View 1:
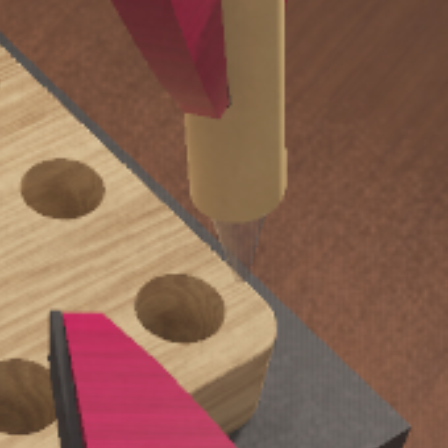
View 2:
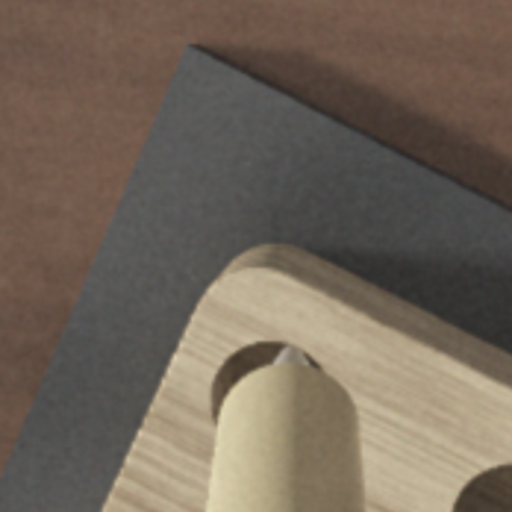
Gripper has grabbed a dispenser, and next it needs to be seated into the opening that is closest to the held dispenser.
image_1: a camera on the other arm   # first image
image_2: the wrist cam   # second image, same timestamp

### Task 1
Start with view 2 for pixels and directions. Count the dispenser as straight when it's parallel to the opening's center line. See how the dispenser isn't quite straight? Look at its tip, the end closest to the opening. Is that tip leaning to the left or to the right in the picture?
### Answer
Left
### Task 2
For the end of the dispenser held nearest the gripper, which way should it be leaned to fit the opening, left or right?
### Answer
left
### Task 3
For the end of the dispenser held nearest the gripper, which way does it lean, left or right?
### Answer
right
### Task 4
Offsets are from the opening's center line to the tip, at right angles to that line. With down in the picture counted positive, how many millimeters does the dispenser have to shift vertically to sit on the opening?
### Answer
11.5 mm
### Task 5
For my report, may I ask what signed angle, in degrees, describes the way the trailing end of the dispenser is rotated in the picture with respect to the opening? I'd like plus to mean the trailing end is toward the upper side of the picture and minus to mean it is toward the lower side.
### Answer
-9°
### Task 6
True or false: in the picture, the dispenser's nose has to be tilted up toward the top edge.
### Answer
False
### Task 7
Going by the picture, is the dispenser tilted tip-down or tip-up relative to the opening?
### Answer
tip-up
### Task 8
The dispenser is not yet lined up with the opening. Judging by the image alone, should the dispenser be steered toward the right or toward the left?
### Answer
Toward the left
